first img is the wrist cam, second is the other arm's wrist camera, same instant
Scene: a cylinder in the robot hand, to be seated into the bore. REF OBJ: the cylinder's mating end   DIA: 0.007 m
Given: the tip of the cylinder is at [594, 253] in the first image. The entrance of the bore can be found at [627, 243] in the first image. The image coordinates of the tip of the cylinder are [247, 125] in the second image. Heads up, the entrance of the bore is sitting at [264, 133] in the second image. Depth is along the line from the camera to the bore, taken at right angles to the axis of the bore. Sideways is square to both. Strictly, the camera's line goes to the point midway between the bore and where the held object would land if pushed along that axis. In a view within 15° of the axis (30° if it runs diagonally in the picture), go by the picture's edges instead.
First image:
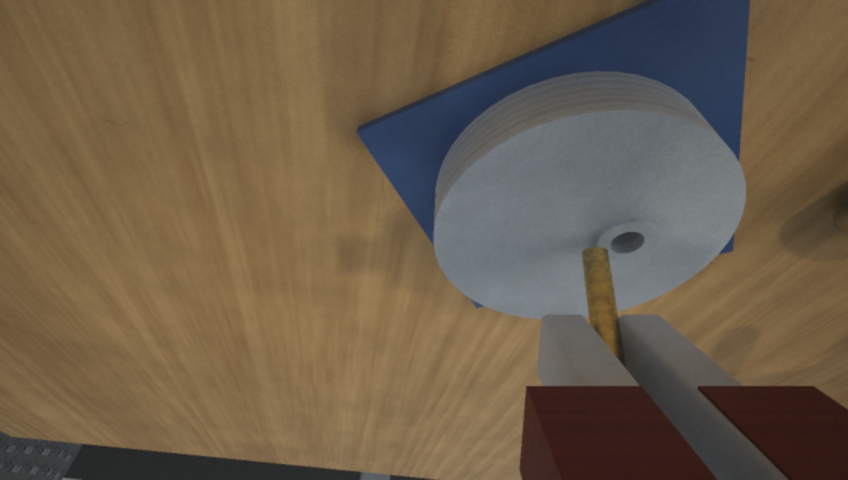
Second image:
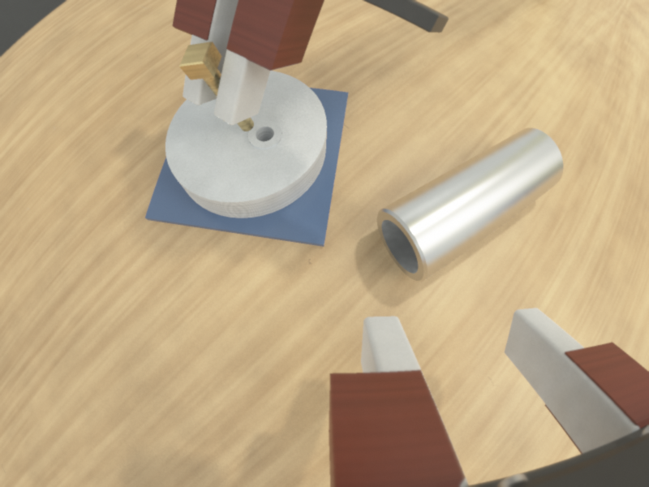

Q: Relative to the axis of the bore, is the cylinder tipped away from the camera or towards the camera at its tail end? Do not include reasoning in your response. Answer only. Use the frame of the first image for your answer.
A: away
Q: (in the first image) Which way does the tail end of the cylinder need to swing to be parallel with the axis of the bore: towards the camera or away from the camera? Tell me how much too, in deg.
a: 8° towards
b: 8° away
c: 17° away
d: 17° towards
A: a
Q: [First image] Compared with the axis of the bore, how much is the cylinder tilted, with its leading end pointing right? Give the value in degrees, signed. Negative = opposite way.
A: 9
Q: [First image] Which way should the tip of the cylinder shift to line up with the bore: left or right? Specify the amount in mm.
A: 8.9 mm right
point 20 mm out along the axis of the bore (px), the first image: [651, 301]
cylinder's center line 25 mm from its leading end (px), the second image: [227, 97]
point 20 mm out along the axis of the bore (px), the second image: [258, 107]
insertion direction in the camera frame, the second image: [0.00, 0.29, 0.96]
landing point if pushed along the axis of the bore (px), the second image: [248, 128]
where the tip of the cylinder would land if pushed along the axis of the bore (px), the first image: [592, 246]
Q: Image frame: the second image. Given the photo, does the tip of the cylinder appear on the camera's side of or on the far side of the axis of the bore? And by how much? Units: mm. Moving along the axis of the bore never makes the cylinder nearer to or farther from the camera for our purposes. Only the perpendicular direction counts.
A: 6.0 mm to the far side
